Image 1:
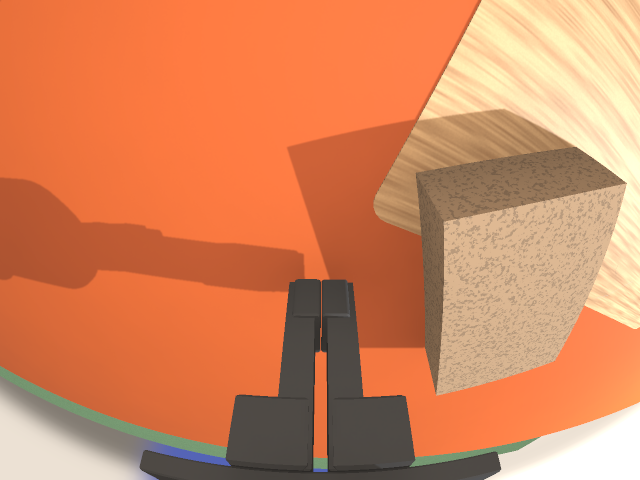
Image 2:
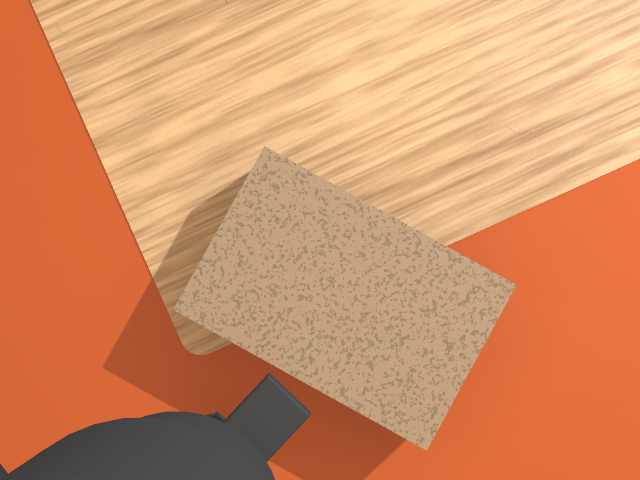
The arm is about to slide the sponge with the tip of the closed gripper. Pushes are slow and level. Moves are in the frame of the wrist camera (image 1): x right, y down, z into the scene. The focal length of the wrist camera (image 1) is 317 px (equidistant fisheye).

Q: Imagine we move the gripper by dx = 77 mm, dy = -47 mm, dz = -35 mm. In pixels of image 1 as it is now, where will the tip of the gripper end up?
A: (560, 163)

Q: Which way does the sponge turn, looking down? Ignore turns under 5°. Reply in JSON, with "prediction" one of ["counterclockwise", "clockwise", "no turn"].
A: {"prediction": "clockwise"}
